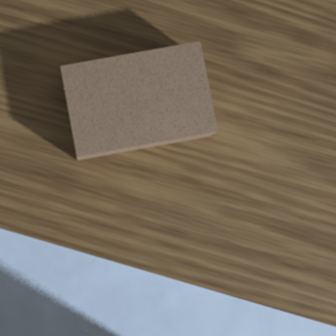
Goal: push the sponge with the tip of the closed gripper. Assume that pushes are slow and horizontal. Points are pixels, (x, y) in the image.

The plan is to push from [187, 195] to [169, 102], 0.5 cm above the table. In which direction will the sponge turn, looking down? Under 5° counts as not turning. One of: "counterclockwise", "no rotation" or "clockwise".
counterclockwise
